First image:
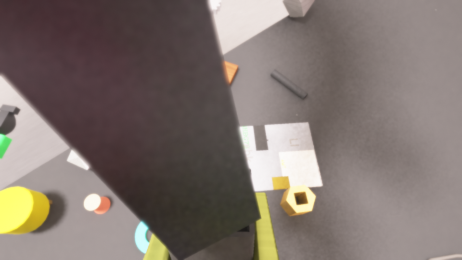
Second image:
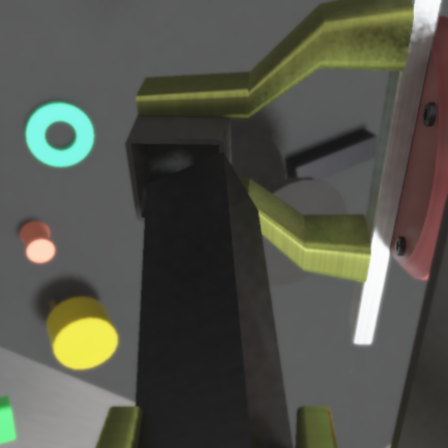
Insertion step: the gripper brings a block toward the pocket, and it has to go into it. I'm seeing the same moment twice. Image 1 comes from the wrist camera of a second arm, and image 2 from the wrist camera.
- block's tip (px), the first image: x=206, y=203
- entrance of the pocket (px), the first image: x=211, y=197
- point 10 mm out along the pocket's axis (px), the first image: x=208, y=170
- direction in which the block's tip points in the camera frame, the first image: [0.20, 0.69, 0.69]
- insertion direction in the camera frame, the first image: [0.03, 0.78, 0.63]
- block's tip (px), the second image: x=204, y=198
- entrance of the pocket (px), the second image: x=178, y=183
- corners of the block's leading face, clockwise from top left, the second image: x=146, y=184, x=223, y=151, x=258, y=210, x=187, y=238
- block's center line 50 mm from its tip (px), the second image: x=215, y=402
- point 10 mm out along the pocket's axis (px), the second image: x=172, y=206
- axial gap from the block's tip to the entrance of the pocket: 6 mm
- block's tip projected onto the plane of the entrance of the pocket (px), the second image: x=206, y=183
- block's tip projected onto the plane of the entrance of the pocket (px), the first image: x=208, y=219

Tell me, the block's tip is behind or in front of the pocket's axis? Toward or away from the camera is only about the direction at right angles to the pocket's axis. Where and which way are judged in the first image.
in front

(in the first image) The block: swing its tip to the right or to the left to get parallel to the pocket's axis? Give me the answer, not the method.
left

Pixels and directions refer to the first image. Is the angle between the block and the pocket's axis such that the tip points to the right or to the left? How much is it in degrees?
right, 10.7°

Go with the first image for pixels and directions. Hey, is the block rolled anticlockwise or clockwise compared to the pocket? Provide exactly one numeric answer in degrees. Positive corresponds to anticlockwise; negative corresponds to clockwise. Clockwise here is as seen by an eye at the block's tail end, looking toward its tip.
24.4

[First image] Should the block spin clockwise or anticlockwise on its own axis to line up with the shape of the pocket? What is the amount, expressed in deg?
clockwise, 24.4°

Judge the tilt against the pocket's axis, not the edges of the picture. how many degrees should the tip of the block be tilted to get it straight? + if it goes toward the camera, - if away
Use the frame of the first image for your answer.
+4.5°

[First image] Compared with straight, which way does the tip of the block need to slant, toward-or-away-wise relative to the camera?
Toward the camera

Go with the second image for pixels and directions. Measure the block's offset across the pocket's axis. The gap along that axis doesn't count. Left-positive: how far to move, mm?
6 mm

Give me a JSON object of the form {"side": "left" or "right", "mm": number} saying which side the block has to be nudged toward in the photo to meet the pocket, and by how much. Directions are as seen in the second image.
{"side": "left", "mm": 6}
